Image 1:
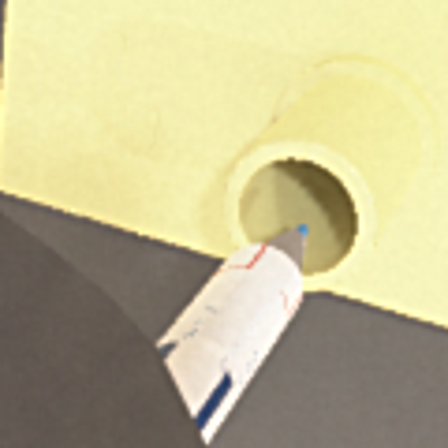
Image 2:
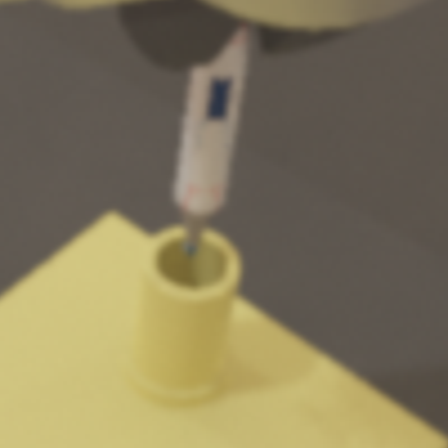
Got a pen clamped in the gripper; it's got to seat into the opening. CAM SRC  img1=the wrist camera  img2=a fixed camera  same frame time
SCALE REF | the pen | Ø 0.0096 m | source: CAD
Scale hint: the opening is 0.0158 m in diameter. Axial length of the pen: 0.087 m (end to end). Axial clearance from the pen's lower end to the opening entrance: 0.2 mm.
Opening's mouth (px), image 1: (298, 218)
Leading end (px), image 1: (304, 227)
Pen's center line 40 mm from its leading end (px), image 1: (201, 365)
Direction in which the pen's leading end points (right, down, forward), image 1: [0.20, -0.50, 0.84]
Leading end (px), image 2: (190, 256)
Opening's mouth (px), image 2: (191, 262)
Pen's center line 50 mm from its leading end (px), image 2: (216, 82)
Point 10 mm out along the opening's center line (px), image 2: (196, 229)
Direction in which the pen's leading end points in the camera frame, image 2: [-0.02, 0.66, 0.75]
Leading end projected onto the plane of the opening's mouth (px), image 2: (190, 257)
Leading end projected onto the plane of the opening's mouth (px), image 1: (304, 226)
